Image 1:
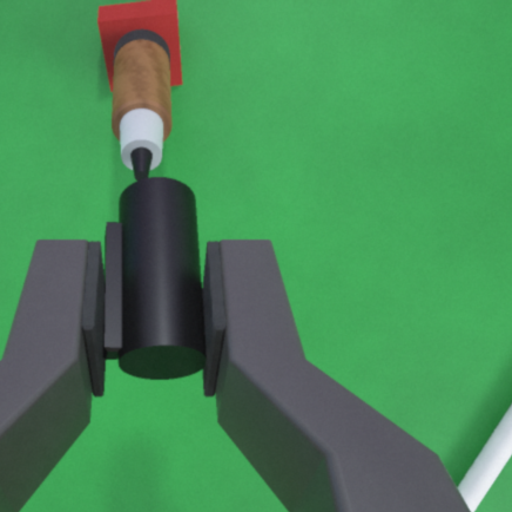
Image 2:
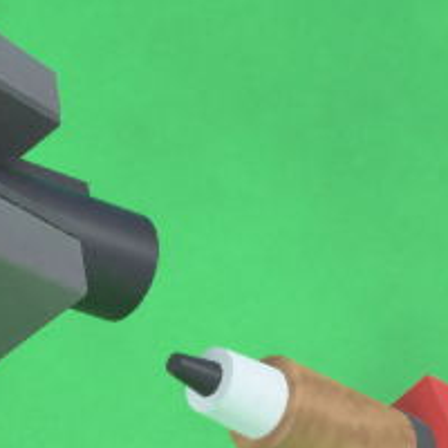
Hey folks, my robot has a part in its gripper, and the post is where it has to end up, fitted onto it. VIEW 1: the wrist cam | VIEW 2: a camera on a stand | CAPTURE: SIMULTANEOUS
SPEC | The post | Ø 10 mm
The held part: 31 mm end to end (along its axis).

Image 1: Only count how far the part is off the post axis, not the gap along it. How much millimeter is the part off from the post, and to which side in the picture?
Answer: 3 mm to the right

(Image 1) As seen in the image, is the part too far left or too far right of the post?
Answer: Too far right

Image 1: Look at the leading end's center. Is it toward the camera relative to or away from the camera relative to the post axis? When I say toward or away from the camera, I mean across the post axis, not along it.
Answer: toward

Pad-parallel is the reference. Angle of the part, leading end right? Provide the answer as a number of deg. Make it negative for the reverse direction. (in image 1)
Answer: -1

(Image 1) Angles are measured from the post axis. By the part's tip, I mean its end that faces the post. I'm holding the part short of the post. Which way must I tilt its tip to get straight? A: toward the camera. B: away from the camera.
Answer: B

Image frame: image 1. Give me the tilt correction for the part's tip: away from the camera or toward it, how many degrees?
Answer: Away from the camera, 7°

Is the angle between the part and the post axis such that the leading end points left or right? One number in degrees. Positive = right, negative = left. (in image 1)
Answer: -1
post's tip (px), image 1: (141, 176)
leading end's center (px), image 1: (157, 201)
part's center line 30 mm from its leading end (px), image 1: (162, 358)
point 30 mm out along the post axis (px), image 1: (140, 289)
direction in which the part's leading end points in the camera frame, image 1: [-0.02, -0.89, 0.45]
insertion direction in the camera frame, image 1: [-0.01, -0.83, 0.55]
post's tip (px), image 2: (173, 363)
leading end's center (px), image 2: (127, 268)
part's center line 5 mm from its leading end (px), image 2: (93, 256)
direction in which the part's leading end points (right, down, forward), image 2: [0.83, 0.33, 0.45]
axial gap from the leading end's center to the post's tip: 21 mm
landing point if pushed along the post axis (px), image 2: (249, 326)
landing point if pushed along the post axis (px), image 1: (156, 124)
